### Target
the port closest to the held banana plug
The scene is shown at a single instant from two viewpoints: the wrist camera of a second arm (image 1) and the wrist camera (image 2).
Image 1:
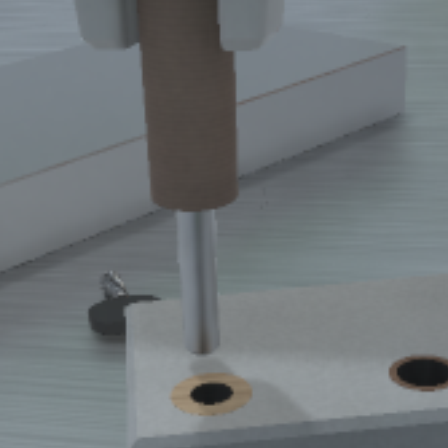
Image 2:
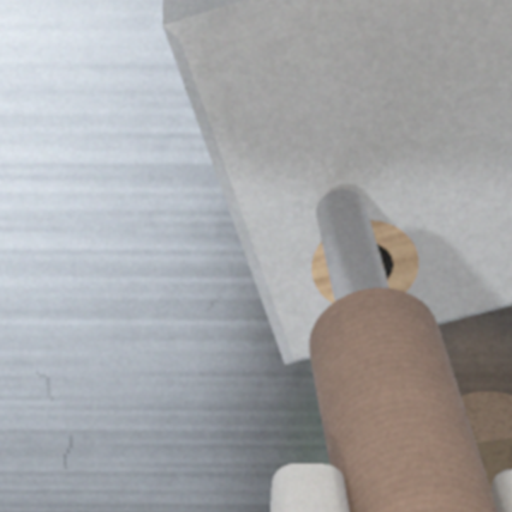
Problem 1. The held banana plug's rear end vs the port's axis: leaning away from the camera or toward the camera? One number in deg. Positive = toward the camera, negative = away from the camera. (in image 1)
1

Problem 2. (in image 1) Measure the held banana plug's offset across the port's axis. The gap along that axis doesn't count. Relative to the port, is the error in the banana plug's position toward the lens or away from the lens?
Away from the lens

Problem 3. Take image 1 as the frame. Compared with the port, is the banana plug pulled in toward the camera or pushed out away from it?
Pushed out

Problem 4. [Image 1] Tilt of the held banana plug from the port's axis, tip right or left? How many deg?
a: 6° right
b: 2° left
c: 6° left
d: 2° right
b

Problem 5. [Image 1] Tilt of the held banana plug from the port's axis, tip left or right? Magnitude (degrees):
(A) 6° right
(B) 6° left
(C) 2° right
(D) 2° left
D

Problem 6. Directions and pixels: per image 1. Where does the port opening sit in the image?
[211, 393]

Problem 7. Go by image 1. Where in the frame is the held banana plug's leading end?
[202, 349]

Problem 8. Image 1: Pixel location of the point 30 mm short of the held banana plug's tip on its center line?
[188, 74]

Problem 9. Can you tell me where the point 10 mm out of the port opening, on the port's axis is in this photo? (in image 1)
[204, 309]

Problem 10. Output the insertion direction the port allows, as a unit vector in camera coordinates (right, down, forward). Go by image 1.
[0.06, 0.83, 0.56]

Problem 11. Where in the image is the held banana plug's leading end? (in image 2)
[340, 207]

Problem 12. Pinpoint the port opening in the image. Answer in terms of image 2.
[365, 266]

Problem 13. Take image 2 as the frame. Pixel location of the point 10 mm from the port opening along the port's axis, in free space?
[379, 337]

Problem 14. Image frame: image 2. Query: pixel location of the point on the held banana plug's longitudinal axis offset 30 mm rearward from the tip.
[403, 457]

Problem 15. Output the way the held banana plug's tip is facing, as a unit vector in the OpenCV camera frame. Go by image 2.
[-0.03, -0.52, 0.85]

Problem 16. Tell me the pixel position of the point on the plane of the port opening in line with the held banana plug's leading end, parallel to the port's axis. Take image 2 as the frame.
[338, 196]

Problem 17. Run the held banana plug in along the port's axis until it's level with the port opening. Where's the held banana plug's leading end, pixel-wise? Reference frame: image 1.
[203, 362]

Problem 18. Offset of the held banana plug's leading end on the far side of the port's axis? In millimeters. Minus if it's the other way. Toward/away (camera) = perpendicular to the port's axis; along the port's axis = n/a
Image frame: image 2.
-6.9
